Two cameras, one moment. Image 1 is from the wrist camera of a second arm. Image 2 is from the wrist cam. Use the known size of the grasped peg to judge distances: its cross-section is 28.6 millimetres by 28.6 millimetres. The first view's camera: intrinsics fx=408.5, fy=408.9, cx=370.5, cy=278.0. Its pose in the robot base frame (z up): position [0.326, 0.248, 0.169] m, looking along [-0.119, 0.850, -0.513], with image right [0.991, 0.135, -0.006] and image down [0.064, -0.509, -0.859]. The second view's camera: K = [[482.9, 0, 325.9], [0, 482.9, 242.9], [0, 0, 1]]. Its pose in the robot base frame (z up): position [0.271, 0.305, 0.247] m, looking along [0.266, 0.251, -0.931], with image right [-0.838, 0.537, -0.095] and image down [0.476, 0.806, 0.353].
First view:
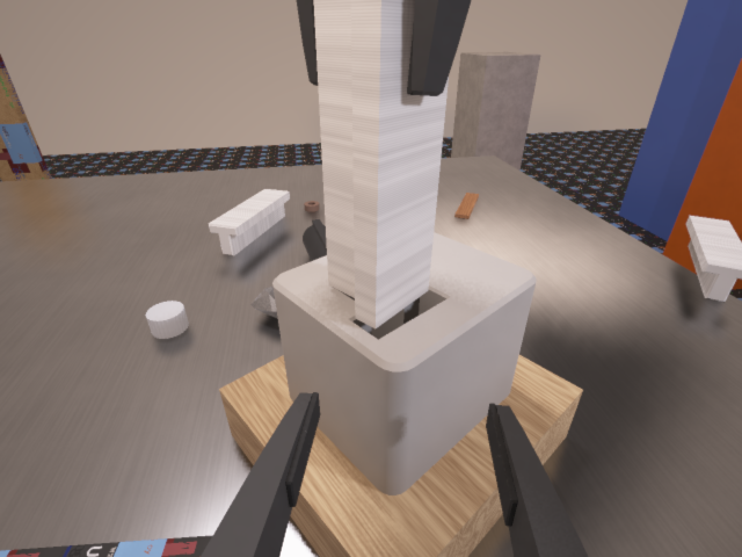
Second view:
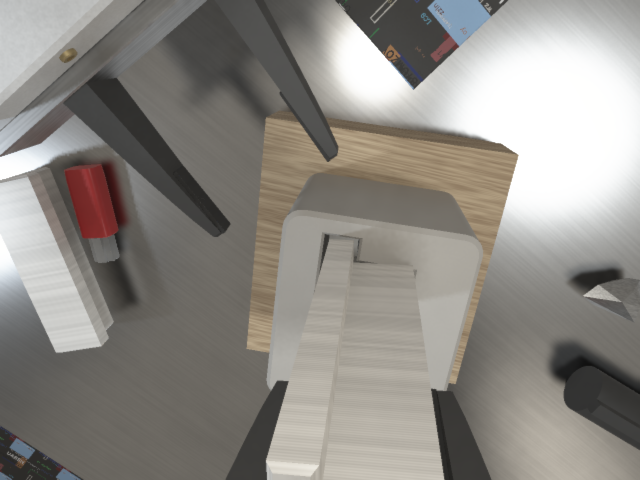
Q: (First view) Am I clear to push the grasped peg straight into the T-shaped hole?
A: Not yet. Twist the grasped peg 7° clockwise, as seen from its rear end. Move the grasped peg 0.0036 m right. Then push it straight in.
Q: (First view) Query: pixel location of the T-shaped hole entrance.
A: [380, 295]
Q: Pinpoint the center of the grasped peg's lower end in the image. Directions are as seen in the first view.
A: [370, 295]
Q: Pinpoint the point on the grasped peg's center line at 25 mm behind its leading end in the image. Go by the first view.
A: [370, 229]
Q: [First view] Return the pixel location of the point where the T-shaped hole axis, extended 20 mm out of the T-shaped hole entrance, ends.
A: [380, 243]
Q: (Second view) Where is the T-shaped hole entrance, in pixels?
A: [363, 284]
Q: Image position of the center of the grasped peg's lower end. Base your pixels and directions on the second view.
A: [370, 277]
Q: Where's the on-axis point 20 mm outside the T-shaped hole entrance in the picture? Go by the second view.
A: [362, 312]
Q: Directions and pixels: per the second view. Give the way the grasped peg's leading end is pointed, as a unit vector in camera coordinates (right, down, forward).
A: [0.11, -0.36, 0.93]
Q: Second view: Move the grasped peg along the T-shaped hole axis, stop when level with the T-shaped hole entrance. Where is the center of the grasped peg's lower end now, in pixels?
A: [370, 277]
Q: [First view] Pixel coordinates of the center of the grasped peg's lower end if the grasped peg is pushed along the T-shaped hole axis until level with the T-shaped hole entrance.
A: [370, 296]
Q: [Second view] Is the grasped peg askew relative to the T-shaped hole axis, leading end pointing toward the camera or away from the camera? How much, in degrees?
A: 0°
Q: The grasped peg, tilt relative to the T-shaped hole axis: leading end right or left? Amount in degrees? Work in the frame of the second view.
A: 1° right
